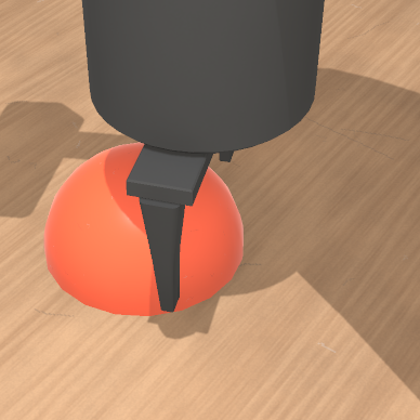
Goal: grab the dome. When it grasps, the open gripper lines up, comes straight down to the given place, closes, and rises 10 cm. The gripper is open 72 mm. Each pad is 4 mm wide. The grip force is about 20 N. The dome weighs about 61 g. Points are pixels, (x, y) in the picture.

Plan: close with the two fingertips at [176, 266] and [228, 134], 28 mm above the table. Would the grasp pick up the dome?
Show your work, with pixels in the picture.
Way in: clear.
The fingers overlap it by 2 mm from their tips.
They meet a corner or a slope.
That's too steep for friction to hold.
Answer: No.
